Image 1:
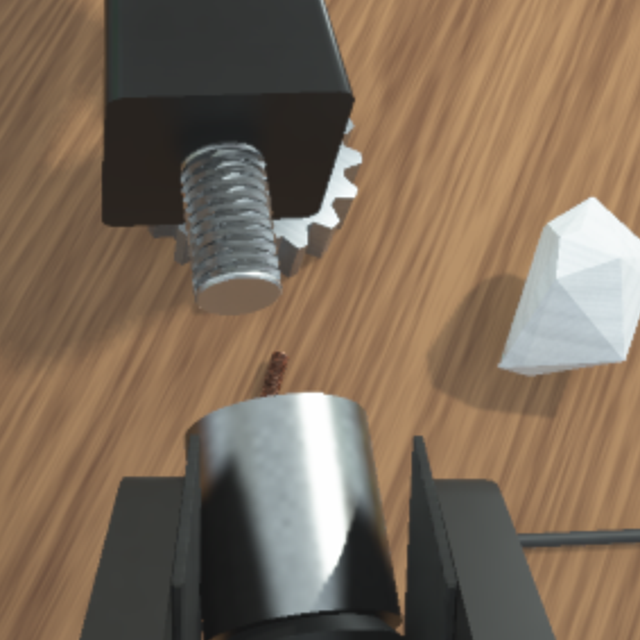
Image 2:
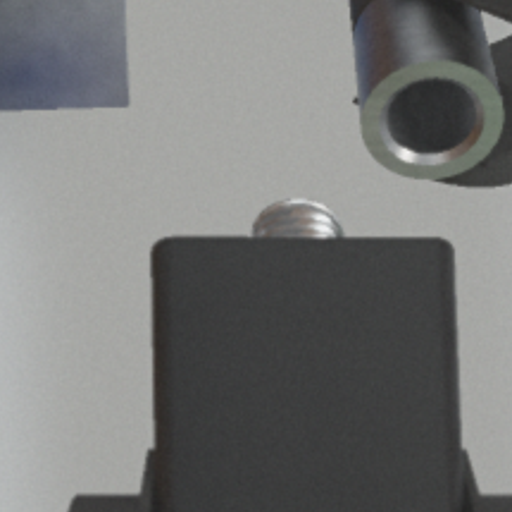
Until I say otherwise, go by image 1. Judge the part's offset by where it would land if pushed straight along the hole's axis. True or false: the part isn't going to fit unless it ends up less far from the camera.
True
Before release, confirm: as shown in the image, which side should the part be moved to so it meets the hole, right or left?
Right
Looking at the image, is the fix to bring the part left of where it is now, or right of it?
The fix is to bring it right.
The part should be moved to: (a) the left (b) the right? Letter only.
b
